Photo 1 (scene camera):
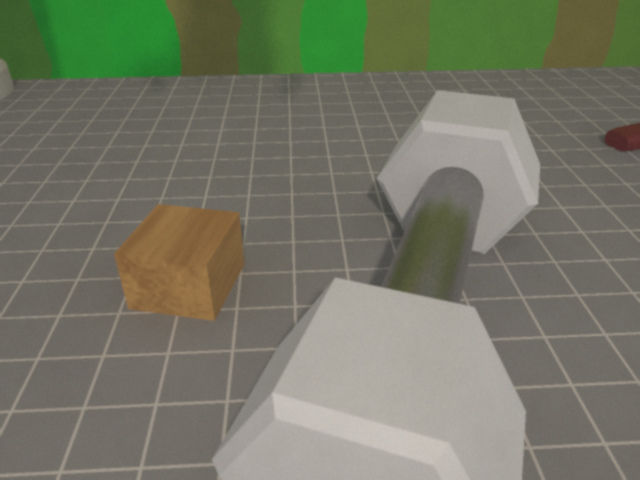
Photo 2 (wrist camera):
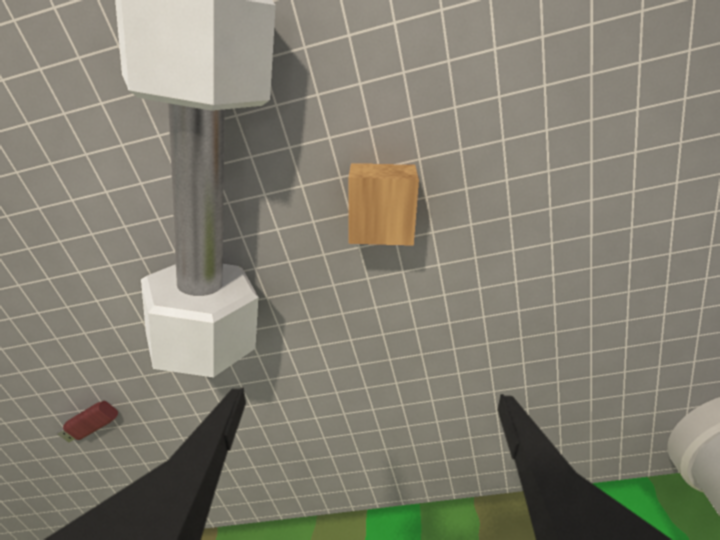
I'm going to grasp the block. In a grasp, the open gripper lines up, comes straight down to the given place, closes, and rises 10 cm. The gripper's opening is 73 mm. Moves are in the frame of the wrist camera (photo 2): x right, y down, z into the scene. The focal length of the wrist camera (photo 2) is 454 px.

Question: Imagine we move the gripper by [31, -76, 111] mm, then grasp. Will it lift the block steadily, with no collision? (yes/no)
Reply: no

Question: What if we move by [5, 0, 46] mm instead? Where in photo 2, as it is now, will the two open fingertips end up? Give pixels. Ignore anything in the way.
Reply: [288, 363] and [476, 367]

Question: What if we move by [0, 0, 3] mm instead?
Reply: [247, 392] and [495, 399]

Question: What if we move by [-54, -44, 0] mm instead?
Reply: [59, 242] and [309, 246]

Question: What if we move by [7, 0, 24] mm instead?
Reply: [282, 375] and [496, 381]
